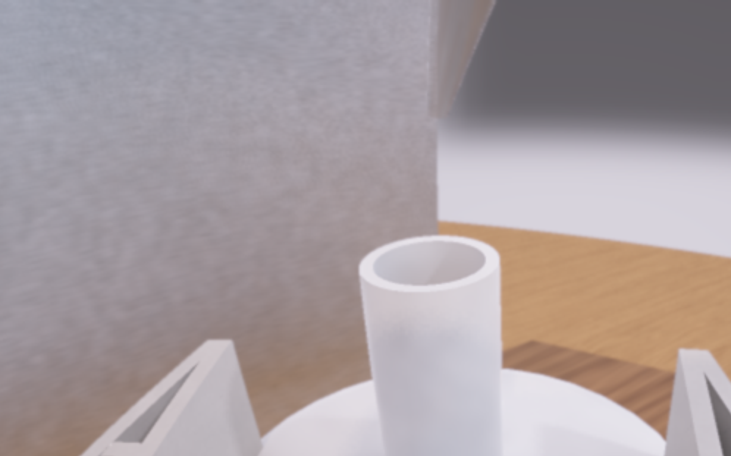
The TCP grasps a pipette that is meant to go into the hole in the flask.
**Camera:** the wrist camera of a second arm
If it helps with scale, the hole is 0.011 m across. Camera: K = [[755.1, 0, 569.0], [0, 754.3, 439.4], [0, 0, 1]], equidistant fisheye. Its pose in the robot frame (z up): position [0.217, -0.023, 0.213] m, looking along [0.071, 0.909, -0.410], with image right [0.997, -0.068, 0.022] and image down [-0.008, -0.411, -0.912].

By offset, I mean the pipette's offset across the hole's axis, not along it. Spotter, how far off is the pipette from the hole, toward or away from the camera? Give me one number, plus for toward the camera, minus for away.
+3.7 mm

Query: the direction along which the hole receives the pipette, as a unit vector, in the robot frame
[0.01, 0.22, -0.98]

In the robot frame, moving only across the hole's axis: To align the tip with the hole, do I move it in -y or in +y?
+y

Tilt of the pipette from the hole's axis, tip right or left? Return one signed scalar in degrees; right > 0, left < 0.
-12.0

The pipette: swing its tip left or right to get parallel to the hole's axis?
right

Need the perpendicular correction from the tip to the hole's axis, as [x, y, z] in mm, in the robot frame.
[-1.7, 3.5, 0.8]

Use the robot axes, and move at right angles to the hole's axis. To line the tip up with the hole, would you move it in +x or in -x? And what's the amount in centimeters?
-x, 0.17 cm

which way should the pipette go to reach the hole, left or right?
left

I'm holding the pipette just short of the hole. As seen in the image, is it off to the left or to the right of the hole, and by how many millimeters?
To the right, 1.3 mm

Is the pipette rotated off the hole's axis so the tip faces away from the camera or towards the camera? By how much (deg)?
away, 10.1°

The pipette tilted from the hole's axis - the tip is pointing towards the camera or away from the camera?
away
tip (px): x=436, y=114
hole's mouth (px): x=429, y=261
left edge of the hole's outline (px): x=372, y=266
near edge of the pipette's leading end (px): x=436, y=118
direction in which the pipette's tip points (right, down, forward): [-0.26, 0.69, 0.68]
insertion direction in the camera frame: [-0.03, 0.80, 0.60]
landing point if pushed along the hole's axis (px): x=444, y=276
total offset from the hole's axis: 0.39 cm
